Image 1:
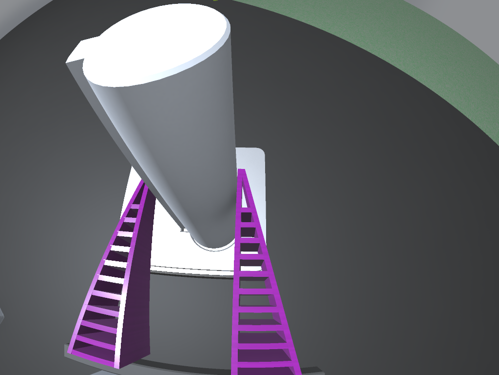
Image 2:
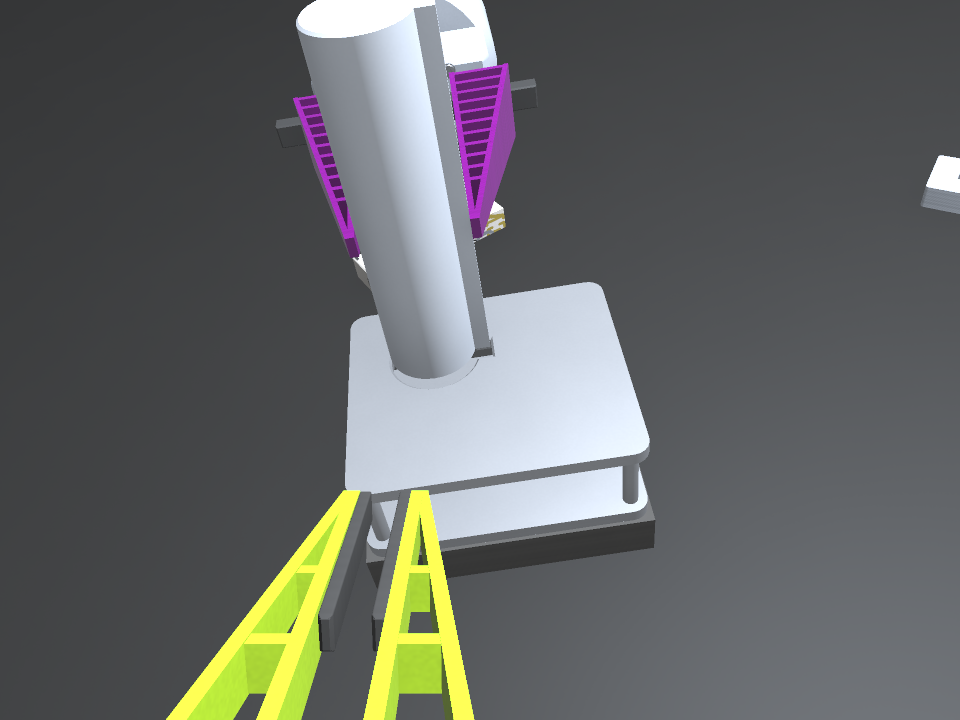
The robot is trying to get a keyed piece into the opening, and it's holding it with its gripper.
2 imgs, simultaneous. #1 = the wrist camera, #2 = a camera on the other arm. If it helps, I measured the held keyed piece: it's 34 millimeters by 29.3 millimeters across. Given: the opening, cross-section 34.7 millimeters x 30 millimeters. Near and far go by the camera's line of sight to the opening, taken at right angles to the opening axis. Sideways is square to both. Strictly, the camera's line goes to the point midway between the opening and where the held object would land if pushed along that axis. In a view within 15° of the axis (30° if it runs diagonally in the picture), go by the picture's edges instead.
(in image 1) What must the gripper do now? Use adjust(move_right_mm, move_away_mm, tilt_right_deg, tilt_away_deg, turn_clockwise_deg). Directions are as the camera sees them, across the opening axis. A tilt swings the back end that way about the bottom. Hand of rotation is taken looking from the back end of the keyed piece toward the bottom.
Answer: adjust(0.1, -0.1, 0, 0, 0)
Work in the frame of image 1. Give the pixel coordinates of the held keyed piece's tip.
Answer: (214, 223)
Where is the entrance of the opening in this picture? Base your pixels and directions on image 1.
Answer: (215, 225)
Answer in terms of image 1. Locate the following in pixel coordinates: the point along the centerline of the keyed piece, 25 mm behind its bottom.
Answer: (208, 208)
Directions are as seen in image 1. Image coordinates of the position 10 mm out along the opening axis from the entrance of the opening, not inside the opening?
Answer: (213, 219)
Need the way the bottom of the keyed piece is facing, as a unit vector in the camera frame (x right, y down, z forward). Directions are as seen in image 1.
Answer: [-0.02, 0.43, 0.90]
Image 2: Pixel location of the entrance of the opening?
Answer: (434, 355)
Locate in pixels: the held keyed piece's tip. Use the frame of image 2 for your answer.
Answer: (433, 349)
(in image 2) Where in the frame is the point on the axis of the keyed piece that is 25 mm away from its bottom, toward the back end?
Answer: (420, 292)
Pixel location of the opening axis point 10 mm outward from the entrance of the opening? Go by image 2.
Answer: (429, 334)
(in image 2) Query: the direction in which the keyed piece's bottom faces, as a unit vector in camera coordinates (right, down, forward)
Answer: [0.13, 0.71, 0.70]
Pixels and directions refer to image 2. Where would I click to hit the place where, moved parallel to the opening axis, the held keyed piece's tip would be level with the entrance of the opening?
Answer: (434, 355)
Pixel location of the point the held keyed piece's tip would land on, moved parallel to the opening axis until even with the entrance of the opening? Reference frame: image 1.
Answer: (214, 225)
